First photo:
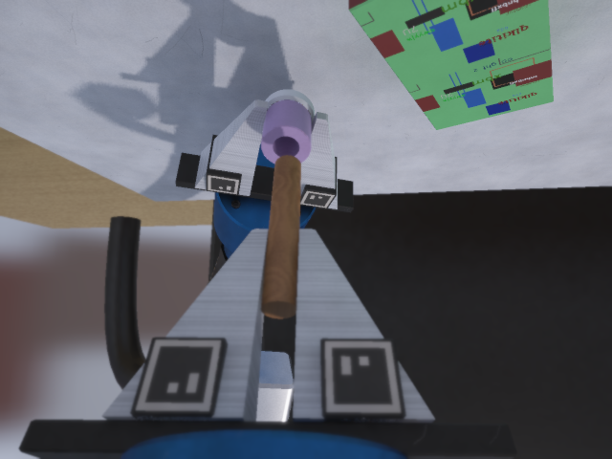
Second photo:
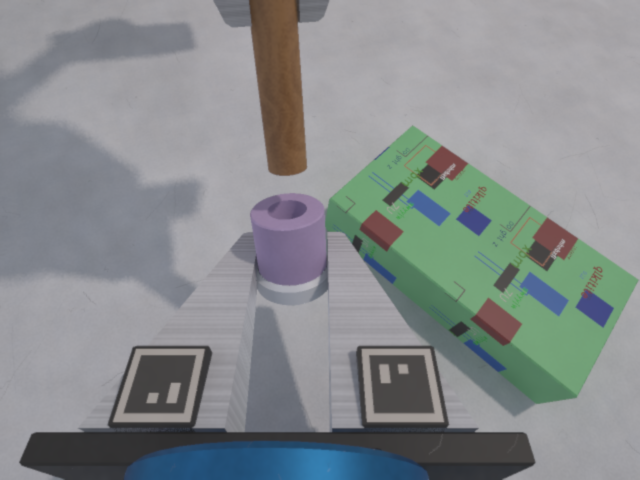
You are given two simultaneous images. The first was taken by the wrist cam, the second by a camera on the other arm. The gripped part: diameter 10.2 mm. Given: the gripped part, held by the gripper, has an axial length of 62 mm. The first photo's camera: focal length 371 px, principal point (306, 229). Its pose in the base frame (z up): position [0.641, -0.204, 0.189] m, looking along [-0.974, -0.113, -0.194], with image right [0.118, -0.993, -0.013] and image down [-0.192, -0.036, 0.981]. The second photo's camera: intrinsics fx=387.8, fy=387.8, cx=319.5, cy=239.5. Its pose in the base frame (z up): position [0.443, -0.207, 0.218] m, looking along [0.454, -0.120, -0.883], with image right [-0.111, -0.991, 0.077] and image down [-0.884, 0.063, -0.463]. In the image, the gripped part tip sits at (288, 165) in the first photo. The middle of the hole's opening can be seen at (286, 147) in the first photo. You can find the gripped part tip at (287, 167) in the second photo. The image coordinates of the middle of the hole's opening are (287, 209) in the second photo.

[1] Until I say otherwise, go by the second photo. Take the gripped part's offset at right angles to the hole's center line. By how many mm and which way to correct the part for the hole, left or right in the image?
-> 1.2 mm left

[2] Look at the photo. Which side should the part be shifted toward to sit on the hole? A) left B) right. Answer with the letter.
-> A
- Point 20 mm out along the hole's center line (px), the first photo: (283, 180)
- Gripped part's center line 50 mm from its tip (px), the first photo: (281, 274)
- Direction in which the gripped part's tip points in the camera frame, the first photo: [0.01, -0.76, 0.65]
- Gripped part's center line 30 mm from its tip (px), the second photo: (275, 38)
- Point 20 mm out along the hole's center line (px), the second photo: (280, 138)
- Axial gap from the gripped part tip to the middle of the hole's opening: 11.9 mm
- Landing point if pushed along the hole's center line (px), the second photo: (291, 208)
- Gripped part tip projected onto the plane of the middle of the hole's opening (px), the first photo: (289, 146)
